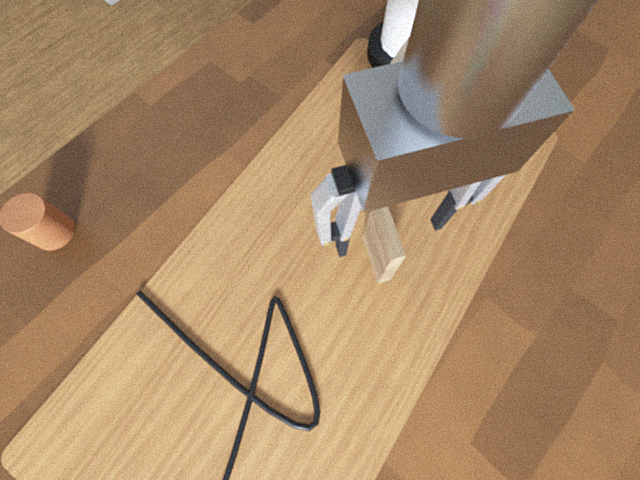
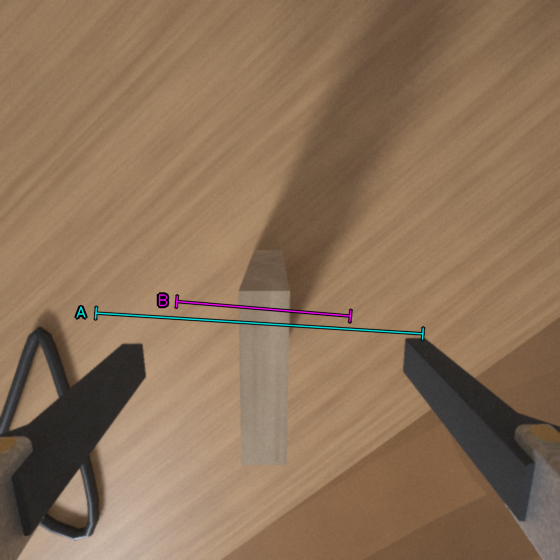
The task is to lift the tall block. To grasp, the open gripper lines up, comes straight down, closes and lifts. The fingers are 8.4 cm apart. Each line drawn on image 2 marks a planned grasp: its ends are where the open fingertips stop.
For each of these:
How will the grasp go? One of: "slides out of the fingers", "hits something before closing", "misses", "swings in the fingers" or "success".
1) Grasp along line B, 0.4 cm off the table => success
